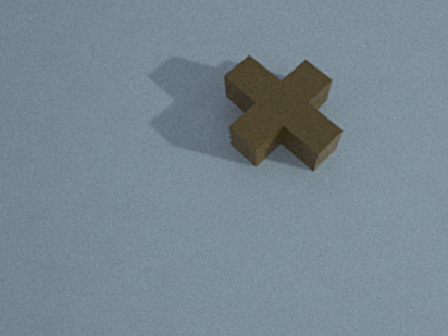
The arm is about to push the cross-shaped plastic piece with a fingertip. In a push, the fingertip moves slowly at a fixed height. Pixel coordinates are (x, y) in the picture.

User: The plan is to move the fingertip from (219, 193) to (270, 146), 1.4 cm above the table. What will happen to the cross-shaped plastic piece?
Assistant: It slides, and turns counterclockwise by about 5° (seen from above).
